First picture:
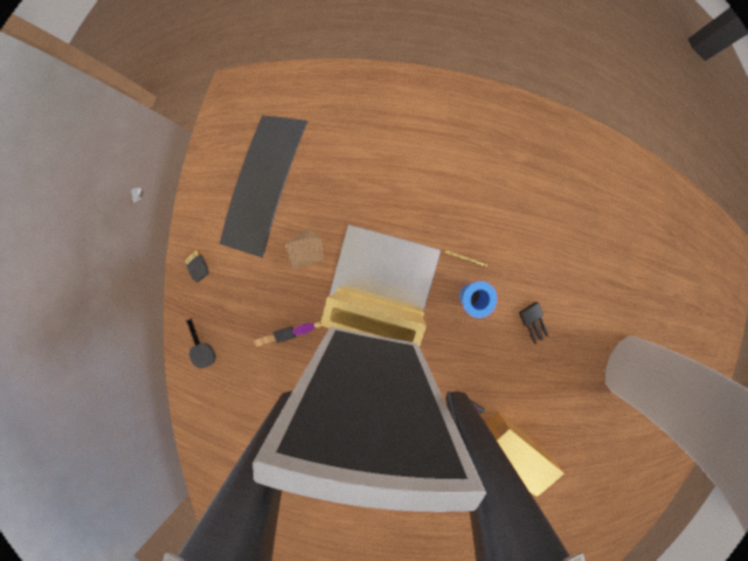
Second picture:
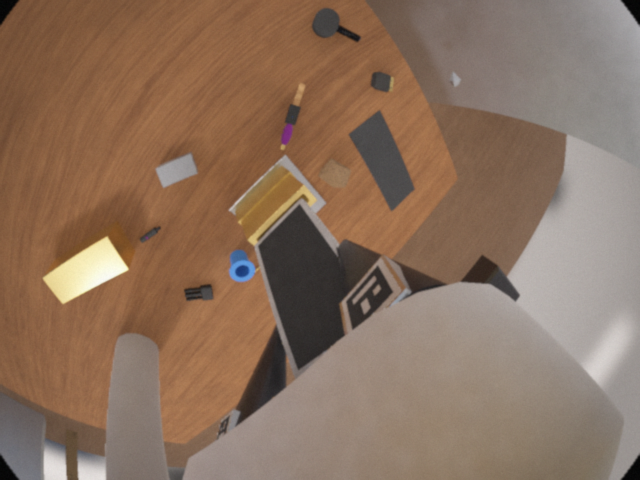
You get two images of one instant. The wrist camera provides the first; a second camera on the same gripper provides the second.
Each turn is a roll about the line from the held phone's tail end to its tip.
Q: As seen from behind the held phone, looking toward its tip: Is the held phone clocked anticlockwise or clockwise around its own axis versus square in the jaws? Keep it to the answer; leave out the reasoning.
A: clockwise
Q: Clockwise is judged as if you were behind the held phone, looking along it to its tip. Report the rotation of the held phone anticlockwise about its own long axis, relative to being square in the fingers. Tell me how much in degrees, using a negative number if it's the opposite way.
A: -12
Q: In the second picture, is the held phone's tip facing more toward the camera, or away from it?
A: away
